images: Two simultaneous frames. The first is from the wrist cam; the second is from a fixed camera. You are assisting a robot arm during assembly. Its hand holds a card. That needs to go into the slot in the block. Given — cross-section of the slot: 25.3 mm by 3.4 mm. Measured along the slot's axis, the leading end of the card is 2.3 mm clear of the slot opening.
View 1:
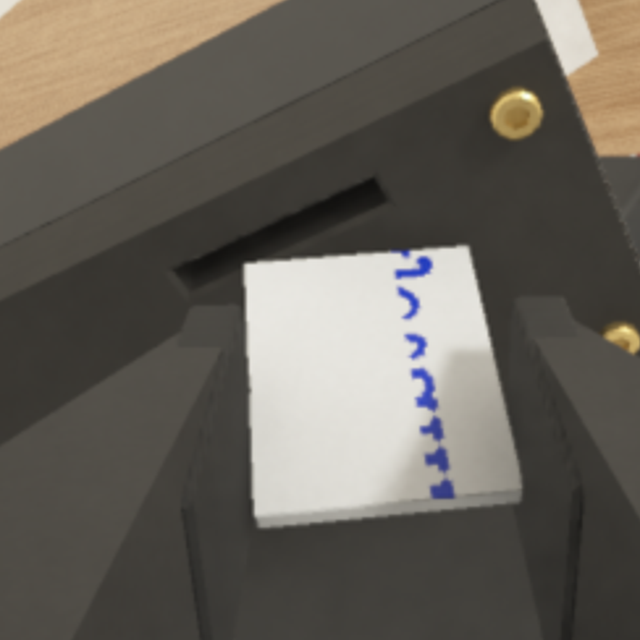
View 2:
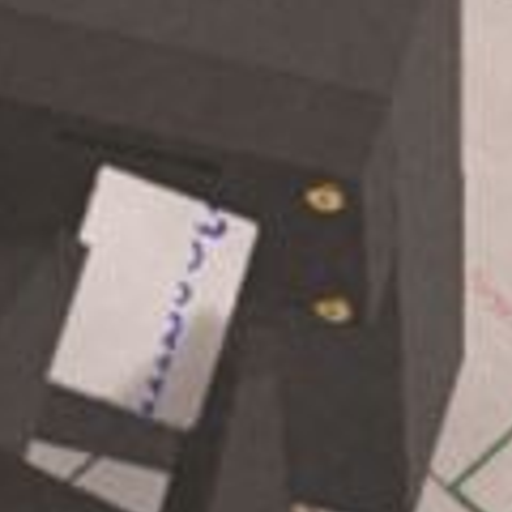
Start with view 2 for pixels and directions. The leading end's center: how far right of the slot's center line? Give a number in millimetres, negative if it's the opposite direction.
8

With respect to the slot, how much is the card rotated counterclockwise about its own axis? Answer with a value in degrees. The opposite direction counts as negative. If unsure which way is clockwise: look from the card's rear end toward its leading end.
-26

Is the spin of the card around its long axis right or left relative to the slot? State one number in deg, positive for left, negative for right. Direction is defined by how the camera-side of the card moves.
-26

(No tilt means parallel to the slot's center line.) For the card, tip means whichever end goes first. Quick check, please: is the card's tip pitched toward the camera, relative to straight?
Yes

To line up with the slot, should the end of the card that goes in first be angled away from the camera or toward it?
away

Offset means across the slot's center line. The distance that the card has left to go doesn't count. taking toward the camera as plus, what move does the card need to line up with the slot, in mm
+3 mm
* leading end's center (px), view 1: (357, 261)
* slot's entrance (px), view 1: (278, 239)
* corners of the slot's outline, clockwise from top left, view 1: (171, 272), (374, 179), (389, 205), (188, 295)
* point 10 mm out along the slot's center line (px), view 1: (272, 291)
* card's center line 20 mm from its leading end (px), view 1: (376, 404)
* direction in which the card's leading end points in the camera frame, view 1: [-0.12, -0.78, 0.61]
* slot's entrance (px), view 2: (135, 154)
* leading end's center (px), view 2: (180, 197)
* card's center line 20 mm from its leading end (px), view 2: (139, 324)
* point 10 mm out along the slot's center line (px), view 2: (113, 211)
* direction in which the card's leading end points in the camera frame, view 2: [0.26, -0.91, 0.31]
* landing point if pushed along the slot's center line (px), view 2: (184, 183)
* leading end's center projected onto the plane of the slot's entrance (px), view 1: (357, 249)

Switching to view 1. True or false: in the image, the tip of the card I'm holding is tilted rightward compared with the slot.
False

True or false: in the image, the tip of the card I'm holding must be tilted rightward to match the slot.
True
